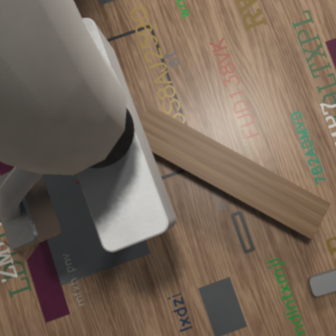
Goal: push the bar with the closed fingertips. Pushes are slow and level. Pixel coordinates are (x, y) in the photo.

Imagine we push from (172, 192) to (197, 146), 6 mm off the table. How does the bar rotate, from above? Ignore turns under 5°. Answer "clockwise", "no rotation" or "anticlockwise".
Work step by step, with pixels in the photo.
In the photo, it goes mostly up.
The center of mass is at (229, 172).
The push's line passes left of the center of mass.
Pushing up, left of the center of mass, turns it clockwise.
Answer: clockwise
